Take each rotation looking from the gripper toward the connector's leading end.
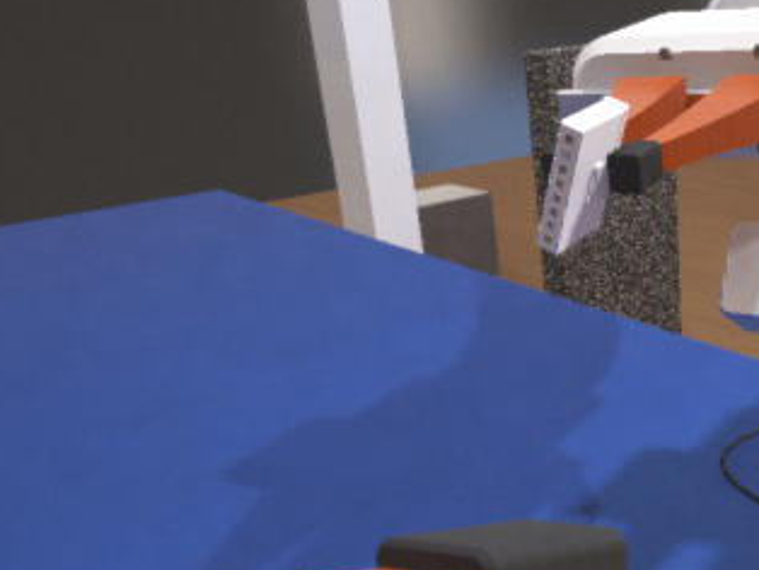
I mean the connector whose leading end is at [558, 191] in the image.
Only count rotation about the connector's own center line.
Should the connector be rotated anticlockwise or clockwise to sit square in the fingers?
Clockwise

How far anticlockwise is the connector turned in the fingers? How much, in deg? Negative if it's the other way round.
+21.9
